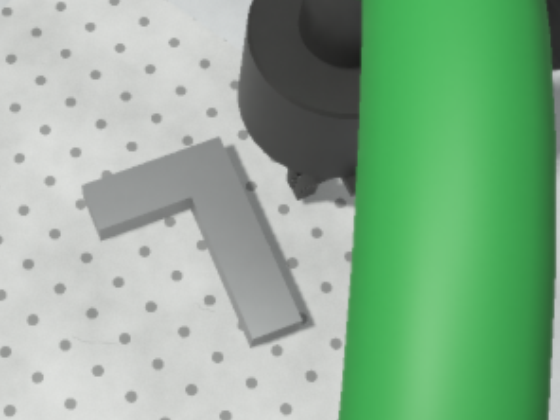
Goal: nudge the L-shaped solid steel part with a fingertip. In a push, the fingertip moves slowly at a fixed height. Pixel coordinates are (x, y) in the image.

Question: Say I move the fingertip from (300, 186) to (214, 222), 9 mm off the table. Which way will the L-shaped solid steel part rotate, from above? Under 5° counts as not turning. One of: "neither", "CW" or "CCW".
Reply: neither
